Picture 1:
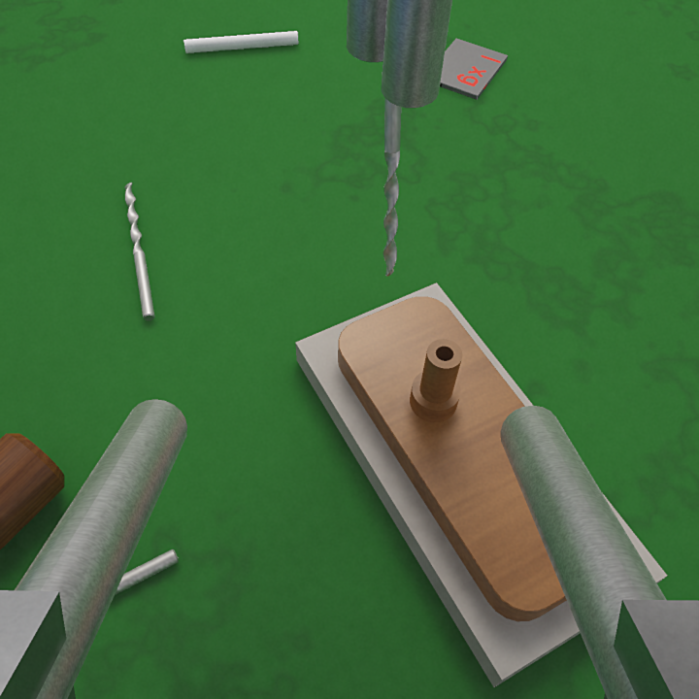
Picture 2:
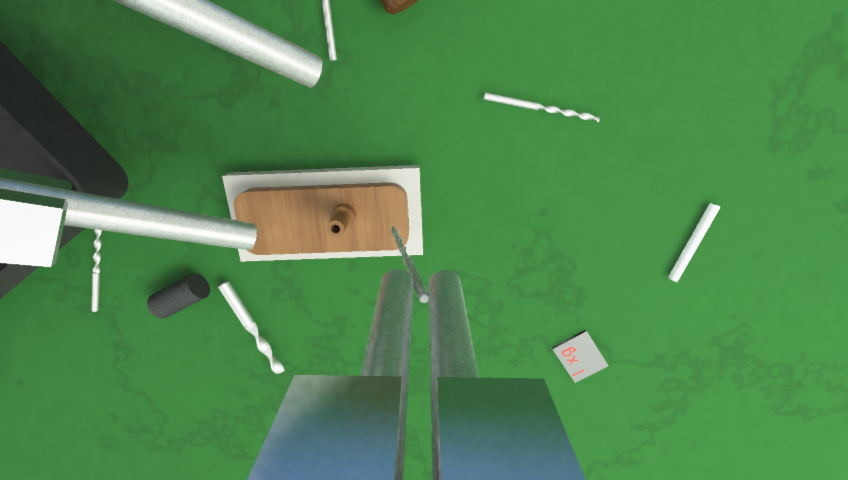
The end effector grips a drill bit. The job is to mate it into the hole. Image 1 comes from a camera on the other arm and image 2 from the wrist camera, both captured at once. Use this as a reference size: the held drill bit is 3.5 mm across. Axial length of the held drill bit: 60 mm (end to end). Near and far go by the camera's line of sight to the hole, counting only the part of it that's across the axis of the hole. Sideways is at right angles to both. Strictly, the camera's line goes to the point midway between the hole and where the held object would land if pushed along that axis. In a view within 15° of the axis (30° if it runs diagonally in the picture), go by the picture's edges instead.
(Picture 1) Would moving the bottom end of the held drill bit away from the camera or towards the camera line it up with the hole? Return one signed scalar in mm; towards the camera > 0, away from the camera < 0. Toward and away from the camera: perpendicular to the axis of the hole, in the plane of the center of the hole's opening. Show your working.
Picture 1: leading end at [389, 272], hole at [444, 353]
Picture 2: leading end at [394, 229], hole at [335, 229]
Let g be the gap along the axis, d the offset away from picture 1's camera, and s the offset to the right in picture 1
s ≈ -16.4 mm
In picture 1 it looks 16.9 mm out along the axis: 0.58 g + 0.81 d + 0.07 s = 16.9
In picture 2 it looks 22.5 mm across the axis (right is positive): 1.0 d - 0.04 s = 22.5
Solving: g = 0.6 mm, d = 21.8 mm
Final answer: 21.8

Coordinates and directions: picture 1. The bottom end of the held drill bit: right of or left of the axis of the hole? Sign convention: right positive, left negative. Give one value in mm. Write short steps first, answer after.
Leading end at [389, 272], hole at [444, 353]
Gap along the axis ≈ 0.5 mm
Pushed straight in, it lands at [389, 273]
Its miss has a component of 67.2 px left
Scale that way ≈ 4.1 px/mm
Offset = 67.2 / 4.1 = 16.4 mm
Final answer: -16.4

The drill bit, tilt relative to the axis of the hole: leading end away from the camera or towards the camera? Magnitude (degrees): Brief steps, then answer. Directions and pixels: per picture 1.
Leading end at [389, 272]
30 mm back along its center line: [391, 163]
If it were straight, that would be at [399, 182]
The difference has a component of 20.7 px away from the camera
At about 3.07 px/mm, that's 20.7 / 3.07 = 6.7 mm
Its back end leans asin(6.7 / 30) = 13° that way, so its leading end points towards the camera
Final answer: towards, 13°

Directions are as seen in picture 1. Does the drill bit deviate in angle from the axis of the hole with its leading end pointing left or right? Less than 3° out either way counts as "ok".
right
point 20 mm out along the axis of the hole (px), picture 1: [457, 300]
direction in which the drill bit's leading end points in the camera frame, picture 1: [0.02, 0.75, 0.66]
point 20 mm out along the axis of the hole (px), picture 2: [325, 244]
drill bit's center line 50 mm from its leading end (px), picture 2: [417, 283]
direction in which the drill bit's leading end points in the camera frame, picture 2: [-0.23, -0.40, 0.89]
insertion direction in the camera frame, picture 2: [0.00, -0.35, 0.94]
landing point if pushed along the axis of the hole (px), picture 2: [394, 228]

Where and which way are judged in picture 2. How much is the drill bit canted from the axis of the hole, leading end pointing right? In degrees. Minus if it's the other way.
-14

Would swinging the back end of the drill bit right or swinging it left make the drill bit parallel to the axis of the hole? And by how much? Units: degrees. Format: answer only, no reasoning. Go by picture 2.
left, 14°
